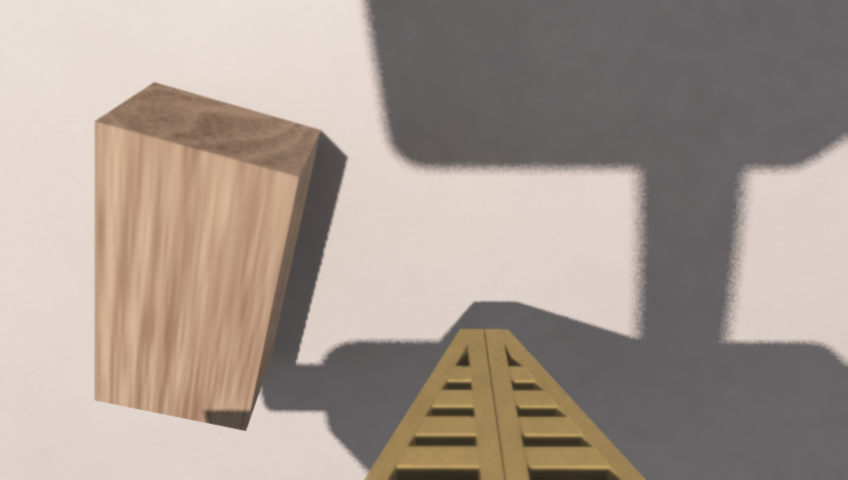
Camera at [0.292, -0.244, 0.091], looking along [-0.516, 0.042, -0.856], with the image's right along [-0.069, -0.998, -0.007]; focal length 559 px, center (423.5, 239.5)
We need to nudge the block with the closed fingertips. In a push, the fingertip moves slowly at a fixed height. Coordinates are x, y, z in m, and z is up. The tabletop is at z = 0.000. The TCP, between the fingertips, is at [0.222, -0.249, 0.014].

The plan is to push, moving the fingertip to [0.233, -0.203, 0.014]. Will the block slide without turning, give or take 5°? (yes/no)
no

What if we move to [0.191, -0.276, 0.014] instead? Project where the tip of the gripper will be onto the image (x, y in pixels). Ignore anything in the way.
[615, 454]

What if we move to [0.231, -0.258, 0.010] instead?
[532, 296]

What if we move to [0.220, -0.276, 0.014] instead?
[629, 352]

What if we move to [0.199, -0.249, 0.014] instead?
[484, 434]
